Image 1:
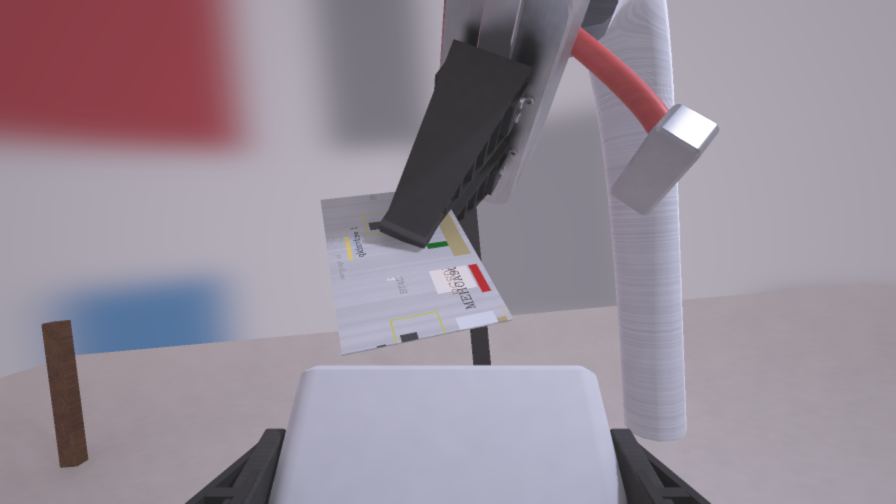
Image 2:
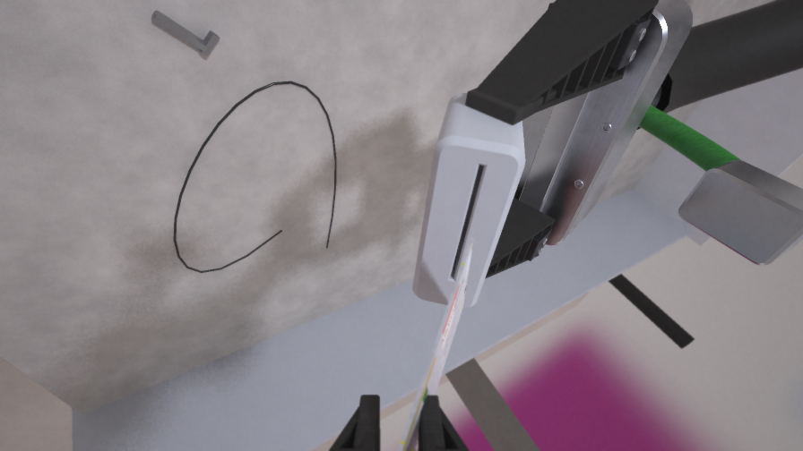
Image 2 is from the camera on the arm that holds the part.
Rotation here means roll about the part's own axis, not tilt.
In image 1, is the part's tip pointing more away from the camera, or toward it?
Toward

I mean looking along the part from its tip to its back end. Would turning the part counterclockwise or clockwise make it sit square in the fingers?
Counterclockwise

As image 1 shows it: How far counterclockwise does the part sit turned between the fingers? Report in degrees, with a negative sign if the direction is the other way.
-5

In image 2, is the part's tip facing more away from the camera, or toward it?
Away
